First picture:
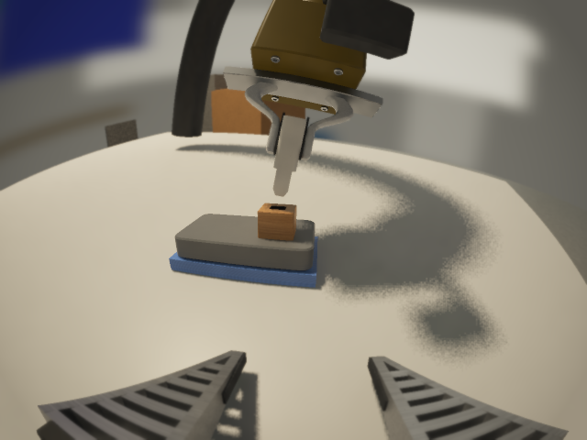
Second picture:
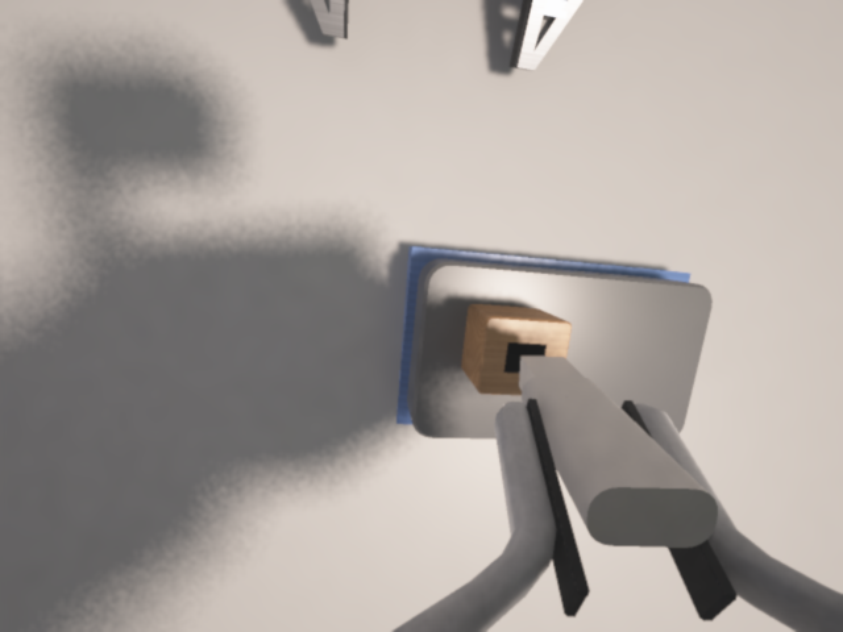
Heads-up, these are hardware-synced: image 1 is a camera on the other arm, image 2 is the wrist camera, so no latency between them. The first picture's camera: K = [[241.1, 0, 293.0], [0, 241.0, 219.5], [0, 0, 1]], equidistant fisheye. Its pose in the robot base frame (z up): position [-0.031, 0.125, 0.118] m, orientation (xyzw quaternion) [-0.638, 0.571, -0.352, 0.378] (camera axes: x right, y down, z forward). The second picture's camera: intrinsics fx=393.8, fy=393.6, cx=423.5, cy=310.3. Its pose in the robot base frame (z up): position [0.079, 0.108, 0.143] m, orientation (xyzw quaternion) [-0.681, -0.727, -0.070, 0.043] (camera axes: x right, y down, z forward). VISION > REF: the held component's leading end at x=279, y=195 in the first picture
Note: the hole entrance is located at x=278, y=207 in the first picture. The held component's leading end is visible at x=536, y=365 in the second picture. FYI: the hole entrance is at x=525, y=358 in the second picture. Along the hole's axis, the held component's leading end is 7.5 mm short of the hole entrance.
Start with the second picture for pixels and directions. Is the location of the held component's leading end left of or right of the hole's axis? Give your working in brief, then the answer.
Tip at x=536, y=365, hole at x=525, y=358
Gap along the axis ≈ 7.5 mm
Pushed straight in, it lands at x=522, y=354
Its miss has a component of 3.4 px left
Scale that way ≈ 4.27 px/mm
Offset = 3.4 / 4.27 = 0.8 mm
Final answer: Left
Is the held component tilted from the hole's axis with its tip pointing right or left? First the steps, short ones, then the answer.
Tip at x=536, y=365
30 mm back along its center line: x=596, y=444
If it were straight, that would be at x=633, y=440
The difference has a component of 35.4 px left
At about 7.08 px/mm, that's 35.4 / 7.08 = 5.0 mm
Its rear end leans asin(5.0 / 30) = 10° that way, so its tip points right
Final answer: Right
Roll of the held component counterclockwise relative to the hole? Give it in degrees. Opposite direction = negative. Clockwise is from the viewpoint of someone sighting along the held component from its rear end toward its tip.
5
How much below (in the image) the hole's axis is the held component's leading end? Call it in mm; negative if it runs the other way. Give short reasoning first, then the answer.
Tip at x=536, y=365, hole at x=525, y=358
Gap along the axis ≈ 7.5 mm
Pushed straight in, it lands at x=522, y=354
Its miss has a component of 4.6 px up in the image
Scale that way ≈ 4.29 px/mm
Offset = 4.6 / 4.29 = 1.1 mm
Final answer: -1.1
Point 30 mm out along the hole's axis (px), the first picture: x=279, y=154
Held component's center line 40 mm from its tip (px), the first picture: x=294, y=123
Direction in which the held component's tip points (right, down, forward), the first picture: [-0.20, 0.93, 0.31]
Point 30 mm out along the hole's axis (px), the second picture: x=604, y=420
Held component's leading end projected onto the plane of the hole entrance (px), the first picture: x=279, y=208
